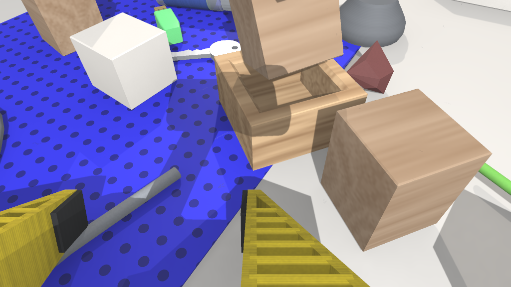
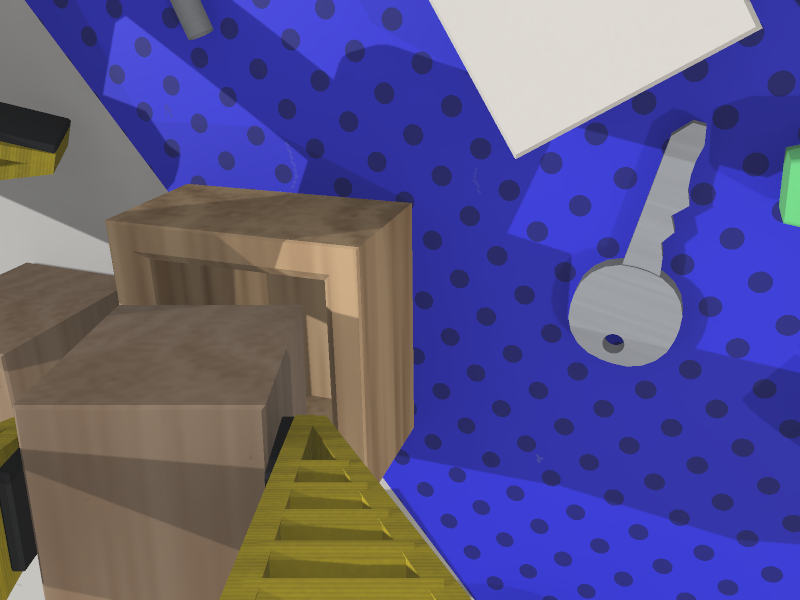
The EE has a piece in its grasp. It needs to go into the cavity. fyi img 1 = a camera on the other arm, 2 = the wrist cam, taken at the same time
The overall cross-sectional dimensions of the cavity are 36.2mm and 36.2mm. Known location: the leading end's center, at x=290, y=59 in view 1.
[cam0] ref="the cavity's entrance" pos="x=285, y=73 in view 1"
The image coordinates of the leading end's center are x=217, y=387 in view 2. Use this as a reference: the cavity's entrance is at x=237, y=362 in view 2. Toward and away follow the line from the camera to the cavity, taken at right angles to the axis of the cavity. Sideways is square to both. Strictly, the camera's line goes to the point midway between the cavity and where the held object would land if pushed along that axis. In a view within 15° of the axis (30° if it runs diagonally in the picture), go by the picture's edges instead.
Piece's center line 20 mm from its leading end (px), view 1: x=281, y=10
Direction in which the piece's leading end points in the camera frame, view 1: [0.22, 0.84, 0.50]
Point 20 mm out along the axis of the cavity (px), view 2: x=176, y=416
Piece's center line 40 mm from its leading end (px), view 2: x=153, y=511
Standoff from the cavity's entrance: 7 mm
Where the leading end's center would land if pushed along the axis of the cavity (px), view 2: x=236, y=370
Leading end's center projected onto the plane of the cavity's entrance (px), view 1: x=289, y=72
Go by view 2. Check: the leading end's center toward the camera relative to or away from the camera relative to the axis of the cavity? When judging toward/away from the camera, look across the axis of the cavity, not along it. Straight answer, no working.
Away
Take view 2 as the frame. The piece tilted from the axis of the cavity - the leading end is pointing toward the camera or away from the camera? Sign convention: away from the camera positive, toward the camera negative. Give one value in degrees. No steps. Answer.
18
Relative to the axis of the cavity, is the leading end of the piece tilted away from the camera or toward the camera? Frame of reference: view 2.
Away
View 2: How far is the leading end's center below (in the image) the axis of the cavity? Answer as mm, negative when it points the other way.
1
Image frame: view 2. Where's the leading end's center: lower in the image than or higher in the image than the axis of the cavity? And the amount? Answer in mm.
Lower, 1 mm
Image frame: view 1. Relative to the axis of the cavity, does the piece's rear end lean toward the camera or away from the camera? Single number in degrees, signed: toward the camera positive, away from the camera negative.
-15
